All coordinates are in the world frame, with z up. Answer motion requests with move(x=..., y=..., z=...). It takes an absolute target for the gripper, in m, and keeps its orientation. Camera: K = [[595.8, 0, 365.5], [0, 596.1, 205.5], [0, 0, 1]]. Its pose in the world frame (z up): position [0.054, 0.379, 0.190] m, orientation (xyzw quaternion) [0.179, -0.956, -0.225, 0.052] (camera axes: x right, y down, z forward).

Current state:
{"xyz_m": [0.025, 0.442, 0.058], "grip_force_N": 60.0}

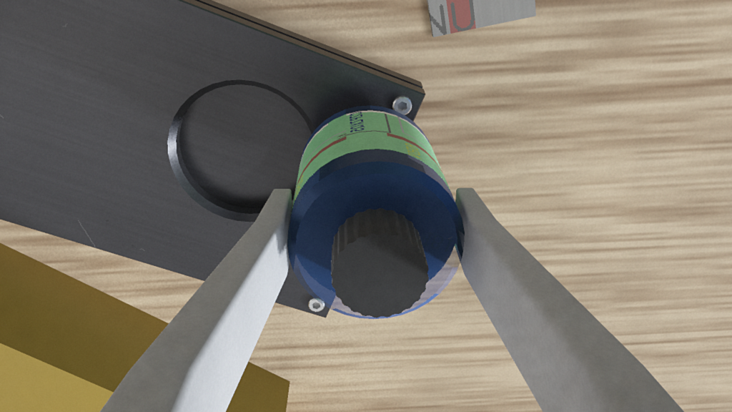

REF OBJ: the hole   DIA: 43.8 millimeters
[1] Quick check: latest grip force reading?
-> 60.0 N

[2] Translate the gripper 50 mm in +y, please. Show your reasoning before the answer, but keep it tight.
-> Now at [0.025, 0.442, 0.058]
Move by [0.000, 0.050, 0.000]
x: 0.025 + 0.000 = 0.025
y: 0.442 + 0.050 = 0.492
z: 0.058 + 0.000 = 0.058
=> move(x=0.025, y=0.492, z=0.058)

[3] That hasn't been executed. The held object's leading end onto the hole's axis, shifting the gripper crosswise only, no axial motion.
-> move(x=0.061, y=0.455, z=0.058)
